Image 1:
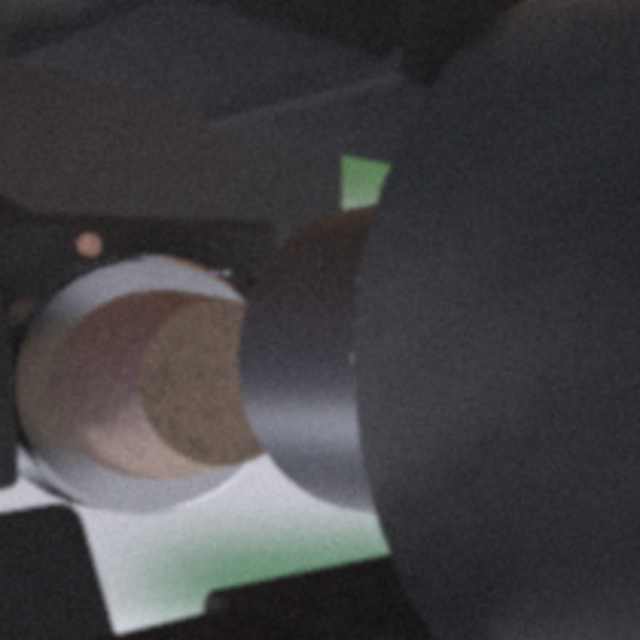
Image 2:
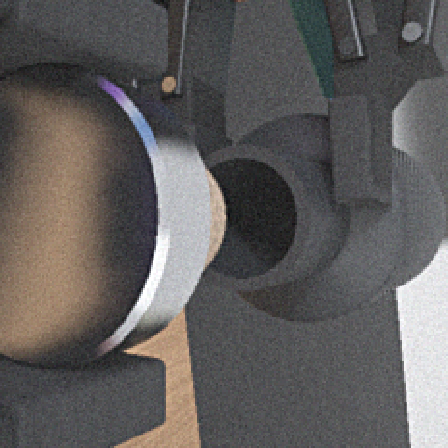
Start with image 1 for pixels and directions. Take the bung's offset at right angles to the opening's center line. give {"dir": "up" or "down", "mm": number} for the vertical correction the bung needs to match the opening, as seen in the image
{"dir": "up", "mm": 3.3}

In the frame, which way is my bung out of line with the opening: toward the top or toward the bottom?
bottom

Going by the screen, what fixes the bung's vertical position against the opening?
Bring it higher

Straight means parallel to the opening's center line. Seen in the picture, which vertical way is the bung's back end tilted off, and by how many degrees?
Down, 1.6°

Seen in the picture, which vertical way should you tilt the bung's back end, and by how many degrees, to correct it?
Up, 1.6°

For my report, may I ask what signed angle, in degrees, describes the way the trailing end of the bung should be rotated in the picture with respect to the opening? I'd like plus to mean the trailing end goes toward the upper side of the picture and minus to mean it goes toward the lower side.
+1.6°
